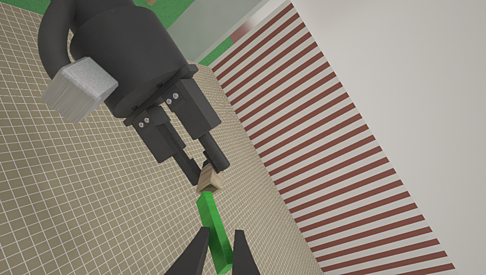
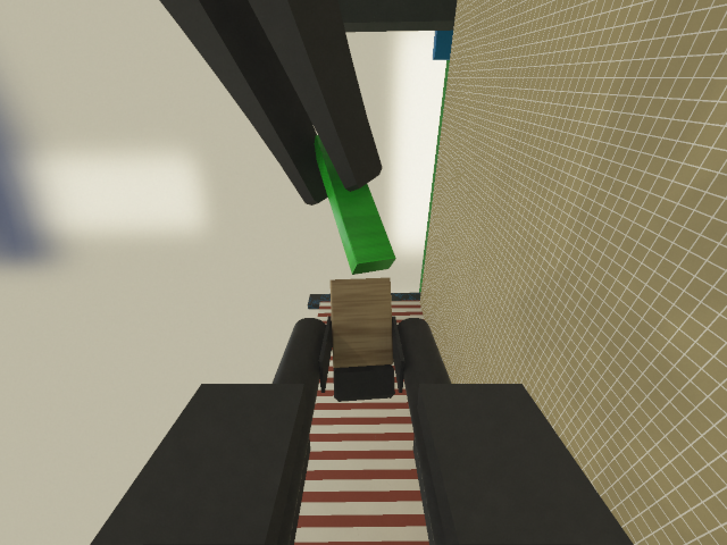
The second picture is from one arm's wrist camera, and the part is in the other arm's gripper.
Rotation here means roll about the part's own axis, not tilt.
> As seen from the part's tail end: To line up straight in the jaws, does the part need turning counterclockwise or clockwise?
counterclockwise
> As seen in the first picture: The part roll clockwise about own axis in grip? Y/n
yes
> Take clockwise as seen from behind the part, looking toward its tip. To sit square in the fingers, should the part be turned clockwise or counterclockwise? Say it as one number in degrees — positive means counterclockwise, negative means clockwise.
28
